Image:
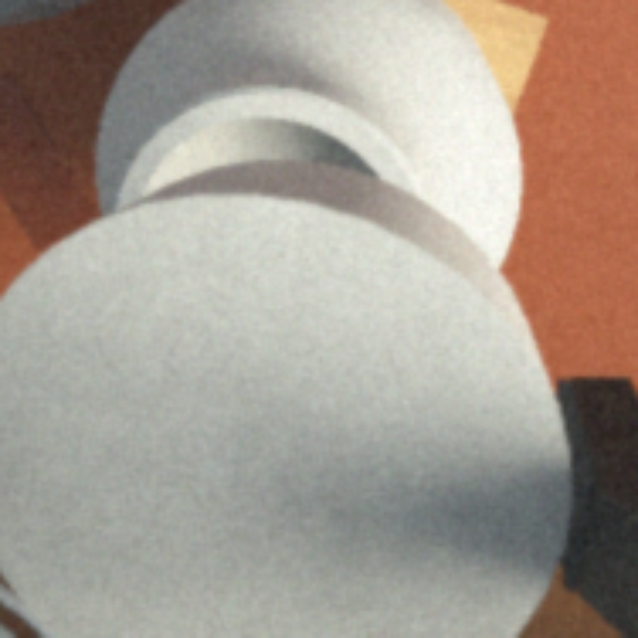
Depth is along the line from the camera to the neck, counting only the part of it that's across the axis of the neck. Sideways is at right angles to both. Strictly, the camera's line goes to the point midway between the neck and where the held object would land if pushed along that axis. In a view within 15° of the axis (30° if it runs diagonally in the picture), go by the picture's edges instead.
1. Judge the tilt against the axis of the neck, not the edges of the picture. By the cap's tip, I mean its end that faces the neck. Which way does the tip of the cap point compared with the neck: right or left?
Right

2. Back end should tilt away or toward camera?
away

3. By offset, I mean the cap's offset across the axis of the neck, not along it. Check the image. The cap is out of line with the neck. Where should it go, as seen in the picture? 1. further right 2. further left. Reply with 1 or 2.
2
